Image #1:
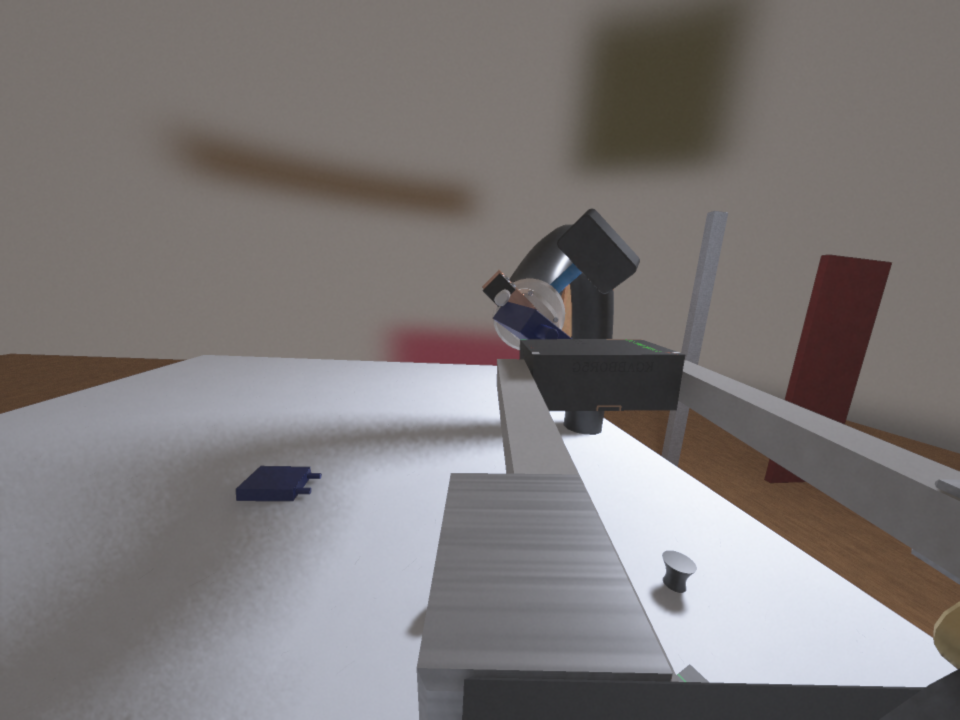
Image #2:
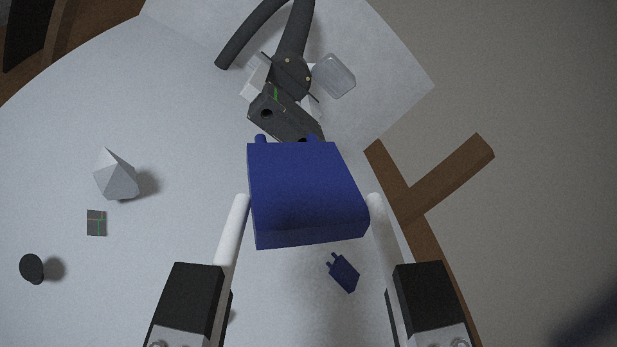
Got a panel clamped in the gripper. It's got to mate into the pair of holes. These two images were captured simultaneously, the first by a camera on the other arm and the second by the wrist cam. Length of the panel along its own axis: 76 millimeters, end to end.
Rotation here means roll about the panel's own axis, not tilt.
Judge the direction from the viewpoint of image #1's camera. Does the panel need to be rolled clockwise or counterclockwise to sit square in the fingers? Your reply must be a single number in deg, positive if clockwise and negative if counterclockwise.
10
